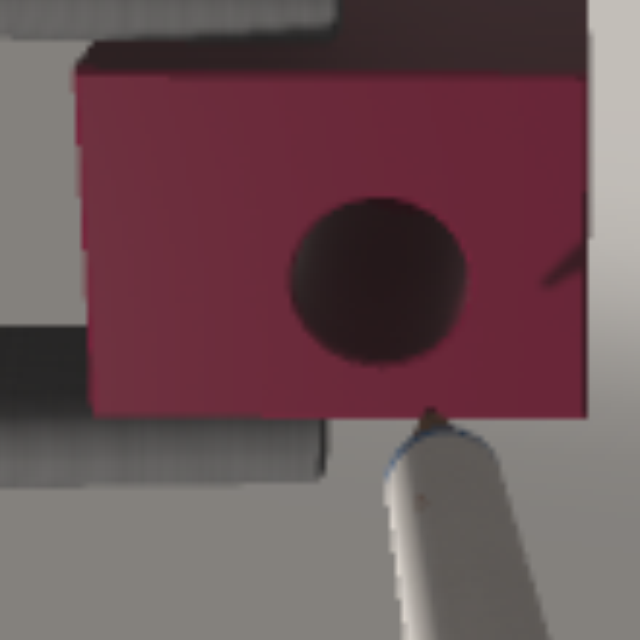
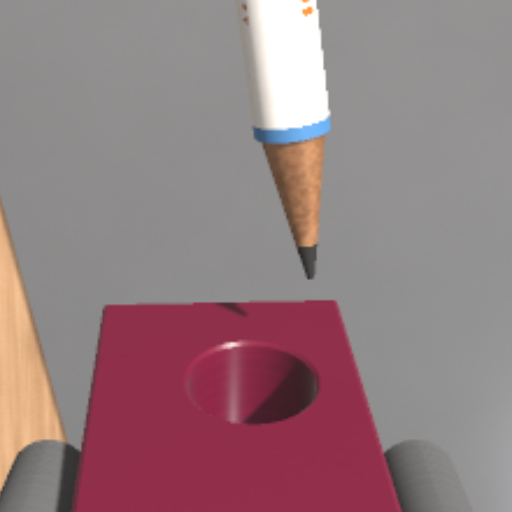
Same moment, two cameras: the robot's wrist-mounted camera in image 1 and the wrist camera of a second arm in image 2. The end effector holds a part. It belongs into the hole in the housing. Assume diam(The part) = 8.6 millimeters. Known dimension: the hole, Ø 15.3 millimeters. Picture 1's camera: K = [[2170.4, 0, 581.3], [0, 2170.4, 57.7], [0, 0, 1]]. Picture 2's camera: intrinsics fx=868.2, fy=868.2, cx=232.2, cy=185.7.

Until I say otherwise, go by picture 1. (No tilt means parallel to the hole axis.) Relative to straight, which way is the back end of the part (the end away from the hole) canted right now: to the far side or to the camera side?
Camera side
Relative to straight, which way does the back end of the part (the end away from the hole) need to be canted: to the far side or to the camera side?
Far side
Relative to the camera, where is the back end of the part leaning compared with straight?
Toward the camera
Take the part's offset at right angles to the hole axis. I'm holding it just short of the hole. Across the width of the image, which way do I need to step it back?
To the left.
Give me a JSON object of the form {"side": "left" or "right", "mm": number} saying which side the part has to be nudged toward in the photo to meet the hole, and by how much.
{"side": "left", "mm": 6}
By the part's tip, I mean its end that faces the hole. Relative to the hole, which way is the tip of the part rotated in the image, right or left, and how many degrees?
Left, 5.3 degrees
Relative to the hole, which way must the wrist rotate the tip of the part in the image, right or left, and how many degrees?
Right, 5.3 degrees
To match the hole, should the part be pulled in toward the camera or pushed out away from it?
Pulled in
